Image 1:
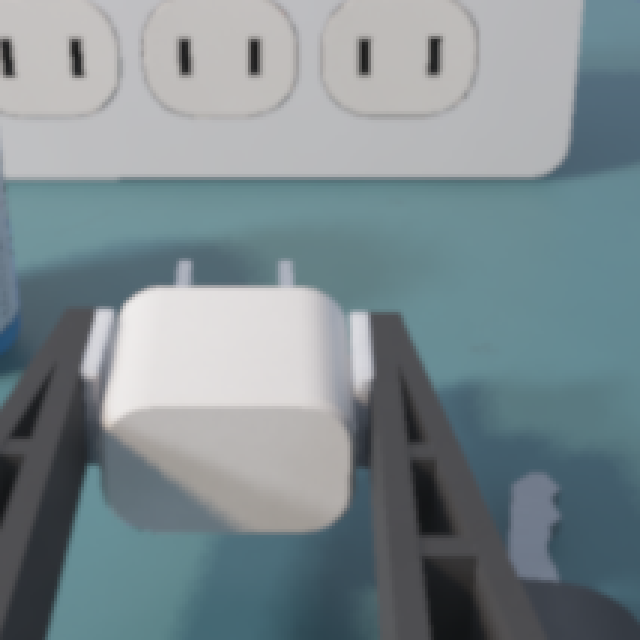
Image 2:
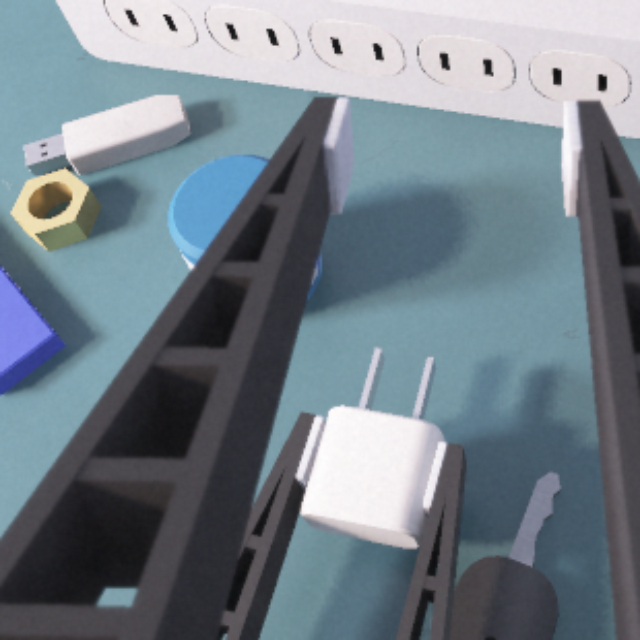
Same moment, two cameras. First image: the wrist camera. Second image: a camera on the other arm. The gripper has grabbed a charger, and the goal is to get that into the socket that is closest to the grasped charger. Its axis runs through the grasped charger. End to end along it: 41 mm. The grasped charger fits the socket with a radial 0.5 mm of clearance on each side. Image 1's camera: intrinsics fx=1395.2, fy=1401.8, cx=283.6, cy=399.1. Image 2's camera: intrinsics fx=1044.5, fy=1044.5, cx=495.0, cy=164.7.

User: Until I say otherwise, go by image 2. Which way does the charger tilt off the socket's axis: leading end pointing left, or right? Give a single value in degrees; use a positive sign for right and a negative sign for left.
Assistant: -2
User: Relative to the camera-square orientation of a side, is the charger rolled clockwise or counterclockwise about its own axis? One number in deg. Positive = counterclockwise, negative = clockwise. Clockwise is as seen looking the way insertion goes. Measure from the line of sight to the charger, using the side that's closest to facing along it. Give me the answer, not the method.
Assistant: 13
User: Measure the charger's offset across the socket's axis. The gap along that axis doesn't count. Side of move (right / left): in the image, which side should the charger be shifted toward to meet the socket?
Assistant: Left
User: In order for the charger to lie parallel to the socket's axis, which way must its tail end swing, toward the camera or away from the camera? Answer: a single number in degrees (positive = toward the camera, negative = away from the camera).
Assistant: 2
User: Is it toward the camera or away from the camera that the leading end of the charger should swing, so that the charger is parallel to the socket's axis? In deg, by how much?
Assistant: Away, 2°
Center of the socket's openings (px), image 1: (220, 57)
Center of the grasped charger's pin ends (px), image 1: (236, 282)
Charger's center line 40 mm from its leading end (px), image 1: (227, 464)
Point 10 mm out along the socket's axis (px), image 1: (216, 74)
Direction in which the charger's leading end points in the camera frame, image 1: [-0.01, -0.54, 0.84]
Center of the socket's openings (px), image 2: (466, 64)
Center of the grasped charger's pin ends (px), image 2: (406, 356)
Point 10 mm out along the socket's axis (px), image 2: (457, 91)
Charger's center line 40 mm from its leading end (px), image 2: (361, 526)
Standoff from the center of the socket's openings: 89.2 mm
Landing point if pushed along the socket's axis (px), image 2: (490, 71)
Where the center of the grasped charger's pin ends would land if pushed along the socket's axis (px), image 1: (258, 67)
